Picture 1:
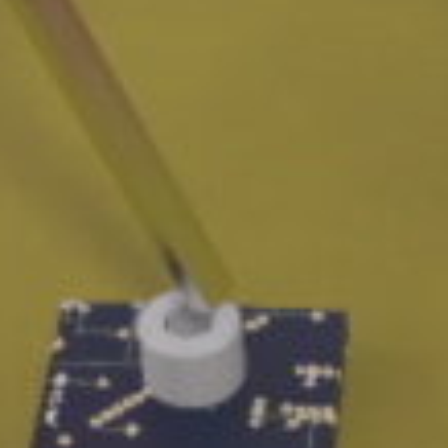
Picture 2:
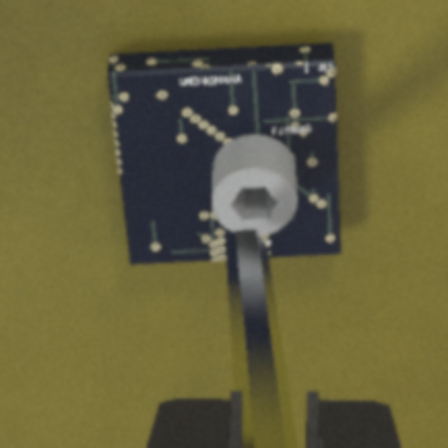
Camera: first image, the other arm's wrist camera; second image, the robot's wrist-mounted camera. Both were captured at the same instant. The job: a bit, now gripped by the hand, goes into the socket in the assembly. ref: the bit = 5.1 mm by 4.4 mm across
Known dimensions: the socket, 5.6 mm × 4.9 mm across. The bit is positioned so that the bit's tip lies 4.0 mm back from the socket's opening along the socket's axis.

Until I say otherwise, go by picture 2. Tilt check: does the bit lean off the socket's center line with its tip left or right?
left

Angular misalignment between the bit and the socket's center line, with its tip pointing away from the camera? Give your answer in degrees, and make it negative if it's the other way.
23

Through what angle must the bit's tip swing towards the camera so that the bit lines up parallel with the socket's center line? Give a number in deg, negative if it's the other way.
23

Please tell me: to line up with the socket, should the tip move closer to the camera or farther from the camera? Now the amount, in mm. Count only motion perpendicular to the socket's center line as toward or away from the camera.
3 mm closer

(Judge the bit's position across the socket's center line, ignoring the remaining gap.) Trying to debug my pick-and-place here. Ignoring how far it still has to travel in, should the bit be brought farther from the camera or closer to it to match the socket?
Closer
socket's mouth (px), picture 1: (188, 319)
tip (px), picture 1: (215, 298)
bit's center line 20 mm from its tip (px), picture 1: (119, 136)
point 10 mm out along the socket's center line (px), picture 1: (180, 241)
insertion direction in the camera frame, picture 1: [0.01, 0.61, 0.79]
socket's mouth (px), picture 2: (254, 204)
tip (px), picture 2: (246, 246)
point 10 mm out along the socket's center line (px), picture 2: (255, 260)
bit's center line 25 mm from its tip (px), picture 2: (254, 321)
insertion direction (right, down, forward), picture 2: [-0.02, -0.45, 0.89]
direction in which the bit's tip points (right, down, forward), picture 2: [-0.05, -0.06, 1.00]
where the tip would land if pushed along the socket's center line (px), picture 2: (246, 225)
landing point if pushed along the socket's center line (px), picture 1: (218, 328)
